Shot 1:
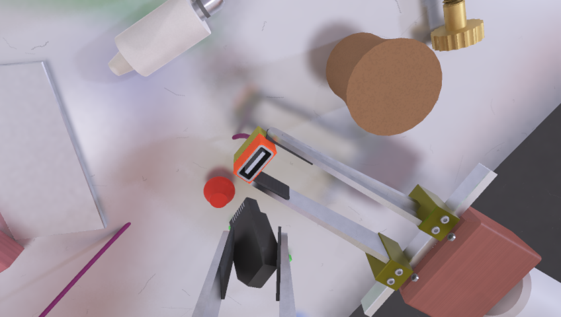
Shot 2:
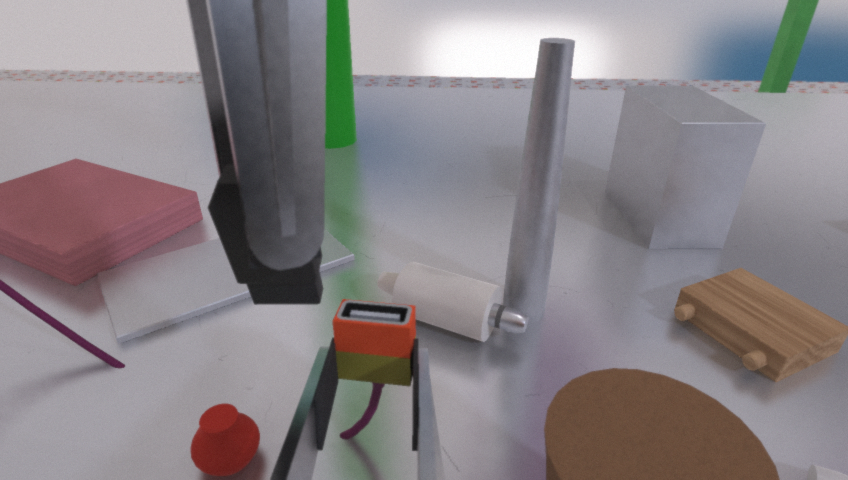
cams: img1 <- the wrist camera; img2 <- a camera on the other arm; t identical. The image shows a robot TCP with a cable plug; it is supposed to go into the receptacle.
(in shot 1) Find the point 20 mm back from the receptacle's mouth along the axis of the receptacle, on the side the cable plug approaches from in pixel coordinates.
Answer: [256, 182]
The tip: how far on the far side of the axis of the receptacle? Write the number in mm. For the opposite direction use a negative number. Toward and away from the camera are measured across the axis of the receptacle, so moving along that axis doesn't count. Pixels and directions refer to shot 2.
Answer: -0.4
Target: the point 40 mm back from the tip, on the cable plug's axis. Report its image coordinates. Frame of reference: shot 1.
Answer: [261, 272]
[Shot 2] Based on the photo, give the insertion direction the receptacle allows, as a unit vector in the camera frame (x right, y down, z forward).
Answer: [-0.01, 0.87, 0.50]
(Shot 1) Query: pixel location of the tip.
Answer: [242, 211]
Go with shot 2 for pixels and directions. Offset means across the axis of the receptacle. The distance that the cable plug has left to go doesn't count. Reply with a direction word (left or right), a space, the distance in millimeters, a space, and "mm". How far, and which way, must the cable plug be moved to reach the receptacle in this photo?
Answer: right 23.9 mm
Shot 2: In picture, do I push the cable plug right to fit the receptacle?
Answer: Yes
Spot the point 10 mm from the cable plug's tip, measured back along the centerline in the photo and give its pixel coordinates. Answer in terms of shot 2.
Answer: [281, 271]
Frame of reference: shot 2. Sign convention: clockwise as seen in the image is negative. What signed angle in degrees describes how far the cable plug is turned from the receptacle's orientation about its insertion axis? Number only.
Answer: 8
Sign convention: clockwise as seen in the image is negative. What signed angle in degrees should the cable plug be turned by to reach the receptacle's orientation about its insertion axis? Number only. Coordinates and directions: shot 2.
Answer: -8
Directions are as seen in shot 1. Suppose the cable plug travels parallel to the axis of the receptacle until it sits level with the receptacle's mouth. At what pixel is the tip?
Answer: [242, 201]
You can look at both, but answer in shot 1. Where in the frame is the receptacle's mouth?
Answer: [255, 163]
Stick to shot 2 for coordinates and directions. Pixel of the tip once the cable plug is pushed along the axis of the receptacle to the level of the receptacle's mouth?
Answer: [293, 323]
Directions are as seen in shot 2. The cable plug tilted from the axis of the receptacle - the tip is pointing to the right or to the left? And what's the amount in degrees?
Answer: right, 4 deg
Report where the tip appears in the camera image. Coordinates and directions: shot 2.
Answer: [289, 296]
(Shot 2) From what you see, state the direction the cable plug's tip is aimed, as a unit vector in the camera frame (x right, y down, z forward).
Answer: [0.02, 0.73, 0.68]
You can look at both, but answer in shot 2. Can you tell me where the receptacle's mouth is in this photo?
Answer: [374, 312]
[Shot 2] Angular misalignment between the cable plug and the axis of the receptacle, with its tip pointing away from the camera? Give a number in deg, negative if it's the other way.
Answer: 13
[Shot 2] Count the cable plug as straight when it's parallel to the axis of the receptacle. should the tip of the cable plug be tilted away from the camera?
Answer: no
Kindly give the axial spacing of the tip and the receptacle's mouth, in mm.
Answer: 9.8 mm
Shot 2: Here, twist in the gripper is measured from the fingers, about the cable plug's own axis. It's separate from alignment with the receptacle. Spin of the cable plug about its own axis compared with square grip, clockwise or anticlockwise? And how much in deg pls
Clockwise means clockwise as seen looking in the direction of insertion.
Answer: clockwise, 33 deg
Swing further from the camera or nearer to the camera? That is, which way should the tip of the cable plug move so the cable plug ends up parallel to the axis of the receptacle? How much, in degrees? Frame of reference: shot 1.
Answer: further, 8 deg
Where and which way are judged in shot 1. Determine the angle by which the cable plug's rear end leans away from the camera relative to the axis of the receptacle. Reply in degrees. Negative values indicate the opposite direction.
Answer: 8
